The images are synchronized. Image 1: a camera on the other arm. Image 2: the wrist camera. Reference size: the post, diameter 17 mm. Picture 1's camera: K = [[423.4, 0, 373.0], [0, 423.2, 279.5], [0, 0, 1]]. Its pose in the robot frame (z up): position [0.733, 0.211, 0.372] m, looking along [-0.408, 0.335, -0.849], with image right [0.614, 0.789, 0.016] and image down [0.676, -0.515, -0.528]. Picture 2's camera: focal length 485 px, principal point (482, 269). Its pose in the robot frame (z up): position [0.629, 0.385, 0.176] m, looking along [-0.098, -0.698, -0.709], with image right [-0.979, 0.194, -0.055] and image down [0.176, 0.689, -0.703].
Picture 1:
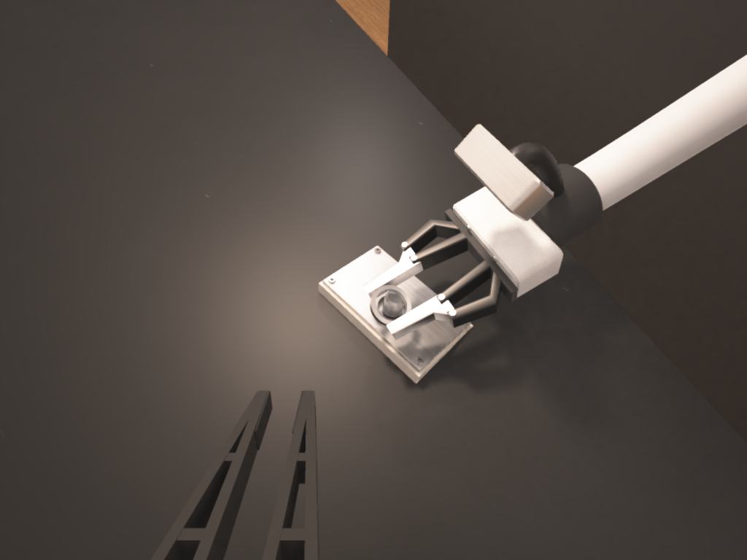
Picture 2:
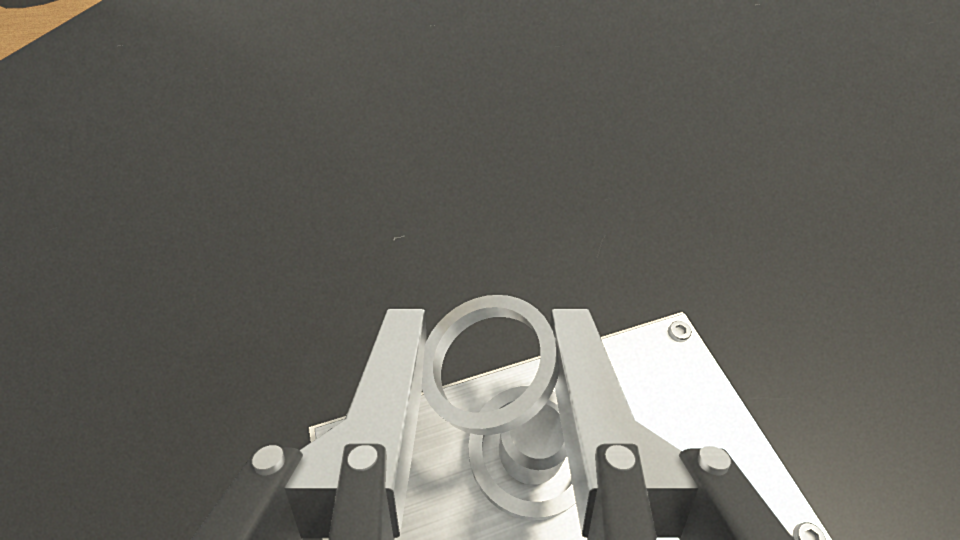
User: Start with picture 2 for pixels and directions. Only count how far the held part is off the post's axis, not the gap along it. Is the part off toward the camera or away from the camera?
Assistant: away from the camera

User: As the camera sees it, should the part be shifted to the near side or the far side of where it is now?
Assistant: the near side

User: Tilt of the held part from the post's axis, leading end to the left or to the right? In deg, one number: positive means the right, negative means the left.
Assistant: 18

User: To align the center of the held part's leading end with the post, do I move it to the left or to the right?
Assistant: right

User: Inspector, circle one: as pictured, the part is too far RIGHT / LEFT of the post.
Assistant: Left
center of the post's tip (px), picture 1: (395, 296)
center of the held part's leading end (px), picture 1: (389, 306)
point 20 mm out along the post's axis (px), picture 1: (400, 281)
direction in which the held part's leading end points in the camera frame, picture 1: [-0.27, 0.35, 0.89]
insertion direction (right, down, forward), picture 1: [-0.14, 0.62, 0.77]
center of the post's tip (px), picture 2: (537, 429)
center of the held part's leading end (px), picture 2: (491, 365)
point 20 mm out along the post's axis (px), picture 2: (547, 398)
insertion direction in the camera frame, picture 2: [0.00, 0.57, 0.82]
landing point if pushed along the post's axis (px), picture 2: (491, 376)
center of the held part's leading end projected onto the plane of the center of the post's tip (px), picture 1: (388, 311)

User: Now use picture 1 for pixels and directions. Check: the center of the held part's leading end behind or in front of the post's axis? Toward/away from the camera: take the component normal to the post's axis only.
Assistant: in front

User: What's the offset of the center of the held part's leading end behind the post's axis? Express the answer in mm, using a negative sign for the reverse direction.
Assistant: -16.6
